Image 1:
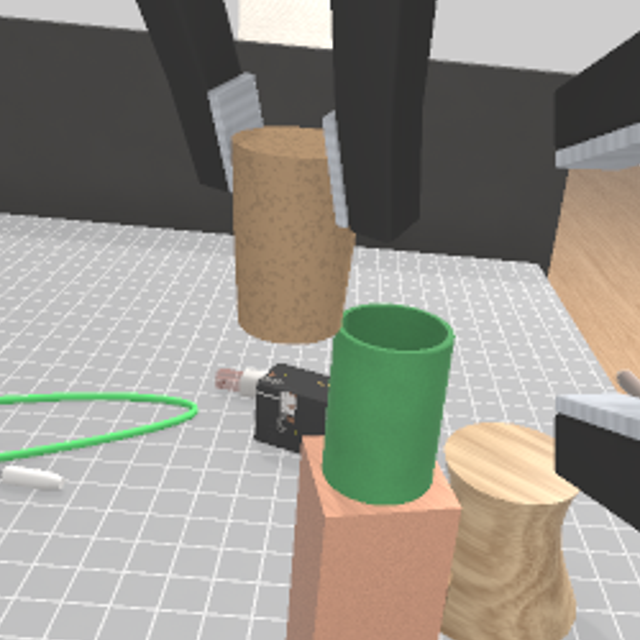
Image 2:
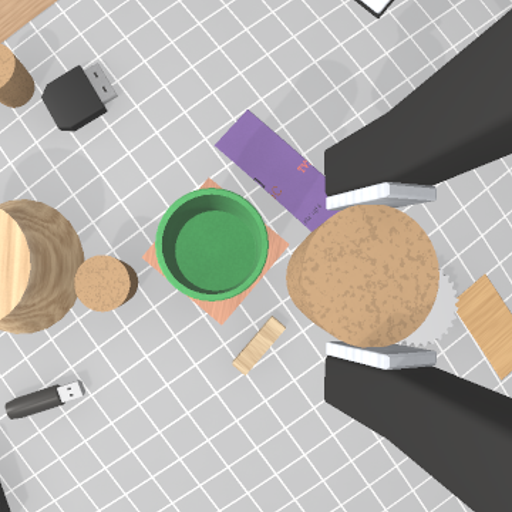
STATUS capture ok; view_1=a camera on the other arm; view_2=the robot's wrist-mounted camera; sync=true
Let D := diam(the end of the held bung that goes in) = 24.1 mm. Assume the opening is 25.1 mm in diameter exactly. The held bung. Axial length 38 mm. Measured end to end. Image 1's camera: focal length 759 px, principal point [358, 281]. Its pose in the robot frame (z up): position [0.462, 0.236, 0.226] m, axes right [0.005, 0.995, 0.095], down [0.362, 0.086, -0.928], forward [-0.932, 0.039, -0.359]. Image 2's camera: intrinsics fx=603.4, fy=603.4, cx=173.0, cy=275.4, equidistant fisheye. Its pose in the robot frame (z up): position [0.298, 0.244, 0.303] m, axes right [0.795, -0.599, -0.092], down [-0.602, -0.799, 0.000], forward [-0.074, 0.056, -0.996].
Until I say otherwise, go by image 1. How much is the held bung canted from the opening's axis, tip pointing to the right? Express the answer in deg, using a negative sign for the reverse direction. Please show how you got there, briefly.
Tip at [290, 320]
30 mm back along its center line: [297, 181]
If it were straight, that would be at [299, 180]
The difference has a component of 1.5 px to the left
At about 5.15 px/mm, that's 1.5 / 5.15 = 0.3 mm
Its back end leans asin(0.3 / 30) = 1° that way, so its tip points to the right
=> 1
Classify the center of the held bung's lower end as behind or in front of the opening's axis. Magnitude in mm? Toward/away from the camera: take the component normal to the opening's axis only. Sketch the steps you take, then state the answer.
Tip at [290, 320], opening at [395, 326]
Gap along the axis ≈ 7.5 mm
Pushed straight in, it lands at [287, 352]
Its miss has a component of 35.7 px toward the viewer
Scale that way ≈ 1.92 px/mm
Offset = 35.7 / 1.92 = 18.6 mm
=> In front, 18.6 mm
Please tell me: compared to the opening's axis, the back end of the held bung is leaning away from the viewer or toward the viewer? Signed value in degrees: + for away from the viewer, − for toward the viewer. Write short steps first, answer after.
If it were straight, the held bung would be seen about 66° from end-on
It's seen about 64° from end-on
Its back end leans 66 - 64 = 2° toward the viewer, so its tip points away from the viewer
=> -2
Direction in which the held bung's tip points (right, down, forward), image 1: [-0.08, 0.92, 0.39]
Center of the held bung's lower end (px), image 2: [330, 277]
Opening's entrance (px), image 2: [211, 244]
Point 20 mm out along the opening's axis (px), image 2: [209, 239]
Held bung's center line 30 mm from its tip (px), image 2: [362, 276]
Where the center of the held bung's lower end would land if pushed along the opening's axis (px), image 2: [325, 277]
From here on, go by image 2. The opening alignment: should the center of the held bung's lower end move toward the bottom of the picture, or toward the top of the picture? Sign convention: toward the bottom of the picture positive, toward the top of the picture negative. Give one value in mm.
-8.3
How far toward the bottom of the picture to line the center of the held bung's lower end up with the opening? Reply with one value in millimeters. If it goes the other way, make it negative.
-8.3
